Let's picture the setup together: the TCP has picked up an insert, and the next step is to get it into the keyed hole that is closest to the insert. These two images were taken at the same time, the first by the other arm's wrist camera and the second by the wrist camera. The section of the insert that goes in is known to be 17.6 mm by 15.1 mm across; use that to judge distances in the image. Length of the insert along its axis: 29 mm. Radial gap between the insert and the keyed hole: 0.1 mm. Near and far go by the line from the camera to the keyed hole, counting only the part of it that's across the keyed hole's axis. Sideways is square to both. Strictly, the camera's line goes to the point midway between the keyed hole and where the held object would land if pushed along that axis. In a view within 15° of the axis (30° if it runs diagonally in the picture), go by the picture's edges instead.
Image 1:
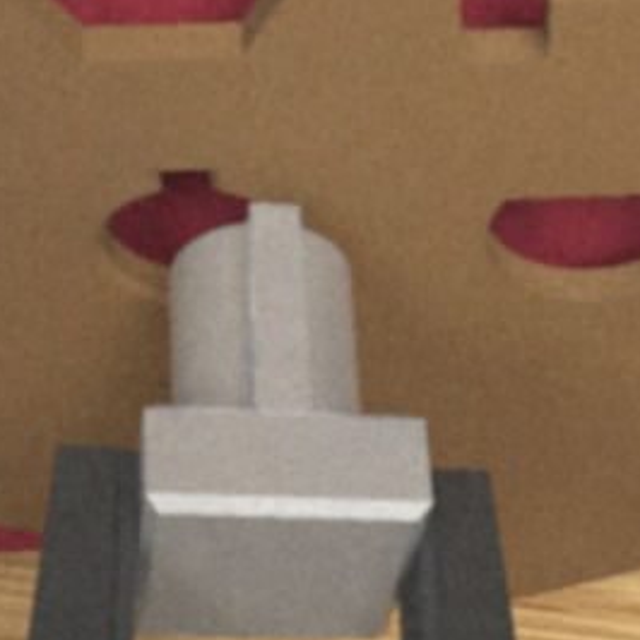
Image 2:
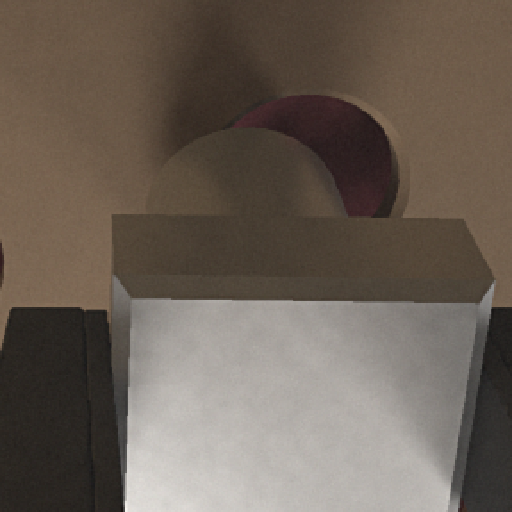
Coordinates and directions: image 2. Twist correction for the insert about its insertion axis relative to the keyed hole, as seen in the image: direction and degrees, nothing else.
counterclockwise 11°

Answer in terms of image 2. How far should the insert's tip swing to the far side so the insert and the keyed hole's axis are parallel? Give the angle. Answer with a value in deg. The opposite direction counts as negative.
1

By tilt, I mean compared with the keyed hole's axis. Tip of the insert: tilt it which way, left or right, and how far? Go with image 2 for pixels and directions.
2° to the left

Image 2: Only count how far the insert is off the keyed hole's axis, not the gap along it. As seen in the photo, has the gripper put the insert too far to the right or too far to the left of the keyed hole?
It has put it too far to the left.

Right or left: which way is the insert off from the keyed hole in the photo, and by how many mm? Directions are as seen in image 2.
Left, 5 mm
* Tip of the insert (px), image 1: (260, 279)
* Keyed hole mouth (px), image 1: (196, 250)
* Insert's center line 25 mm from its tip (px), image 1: (272, 532)
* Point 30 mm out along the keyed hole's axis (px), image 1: (194, 558)
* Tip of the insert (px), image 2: (241, 217)
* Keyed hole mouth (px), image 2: (303, 188)
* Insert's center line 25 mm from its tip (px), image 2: (282, 401)
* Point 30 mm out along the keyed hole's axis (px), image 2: (387, 394)
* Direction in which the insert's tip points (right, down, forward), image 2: [0.03, -0.43, 0.90]
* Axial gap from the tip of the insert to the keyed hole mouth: 0.3 cm
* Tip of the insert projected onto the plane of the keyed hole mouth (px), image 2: (236, 199)
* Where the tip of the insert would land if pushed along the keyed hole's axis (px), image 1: (260, 248)
